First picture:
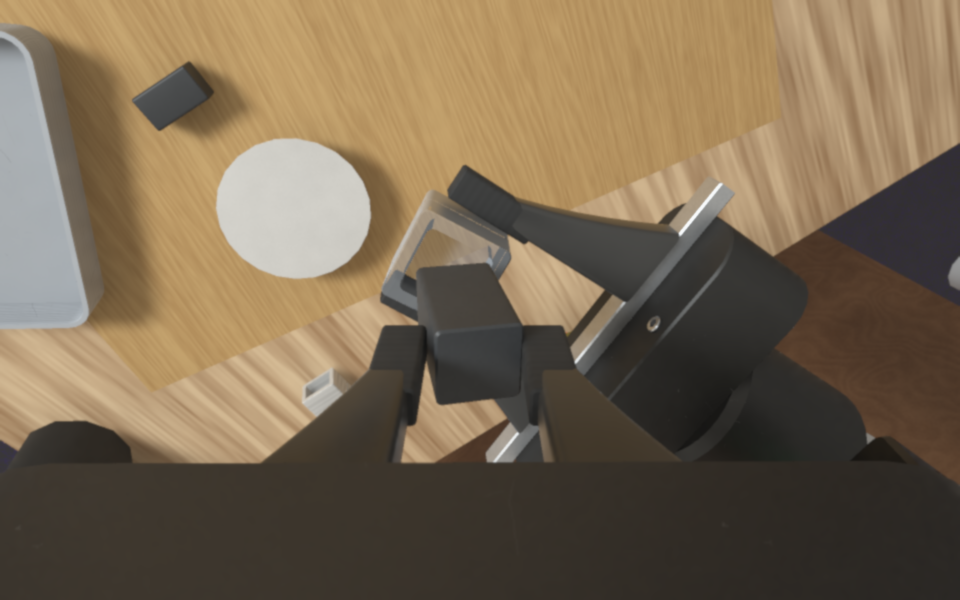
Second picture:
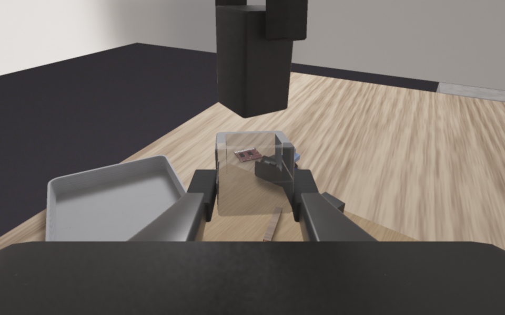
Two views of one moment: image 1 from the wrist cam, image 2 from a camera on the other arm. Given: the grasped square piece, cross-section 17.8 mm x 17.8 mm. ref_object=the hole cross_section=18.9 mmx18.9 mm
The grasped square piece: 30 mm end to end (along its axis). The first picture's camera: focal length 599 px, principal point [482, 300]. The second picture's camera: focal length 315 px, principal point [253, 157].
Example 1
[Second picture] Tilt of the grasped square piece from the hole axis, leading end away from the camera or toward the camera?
away
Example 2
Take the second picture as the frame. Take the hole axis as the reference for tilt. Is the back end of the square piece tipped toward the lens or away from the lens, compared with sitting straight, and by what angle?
Toward the lens, 13°
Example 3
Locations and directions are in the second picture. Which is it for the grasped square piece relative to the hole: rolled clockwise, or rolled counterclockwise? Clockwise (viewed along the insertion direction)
counterclockwise
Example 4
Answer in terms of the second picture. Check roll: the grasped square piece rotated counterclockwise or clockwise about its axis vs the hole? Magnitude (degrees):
counterclockwise, 28°
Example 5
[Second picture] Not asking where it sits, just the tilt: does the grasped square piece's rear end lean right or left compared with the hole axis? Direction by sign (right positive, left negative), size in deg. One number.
+2
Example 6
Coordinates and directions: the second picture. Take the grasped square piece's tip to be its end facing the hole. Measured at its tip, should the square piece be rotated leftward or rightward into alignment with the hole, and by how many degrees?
Rightward, 2°
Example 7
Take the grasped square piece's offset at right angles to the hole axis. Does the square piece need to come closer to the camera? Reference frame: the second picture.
No.
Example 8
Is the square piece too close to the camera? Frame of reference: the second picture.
Yes.
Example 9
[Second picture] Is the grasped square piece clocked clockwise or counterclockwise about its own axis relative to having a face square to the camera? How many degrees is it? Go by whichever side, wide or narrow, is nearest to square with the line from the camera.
counterclockwise, 34°
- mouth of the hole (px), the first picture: [445, 274]
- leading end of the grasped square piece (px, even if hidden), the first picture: [453, 297]
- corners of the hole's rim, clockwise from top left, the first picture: [429, 226], [495, 260], [460, 319], [397, 287]
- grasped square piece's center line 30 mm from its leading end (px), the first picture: [479, 366]
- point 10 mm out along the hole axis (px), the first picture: [443, 288]
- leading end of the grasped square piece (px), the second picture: [252, 105]
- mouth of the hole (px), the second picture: [252, 138]
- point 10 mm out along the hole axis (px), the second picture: [252, 111]
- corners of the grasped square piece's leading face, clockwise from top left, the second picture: [218, 102], [258, 94], [286, 109], [244, 118]
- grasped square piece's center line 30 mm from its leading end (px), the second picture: [254, 8]
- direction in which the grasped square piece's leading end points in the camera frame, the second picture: [-0.03, 0.87, 0.50]
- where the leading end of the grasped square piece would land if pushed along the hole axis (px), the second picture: [252, 140]
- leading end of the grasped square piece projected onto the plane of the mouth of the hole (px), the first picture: [455, 279]
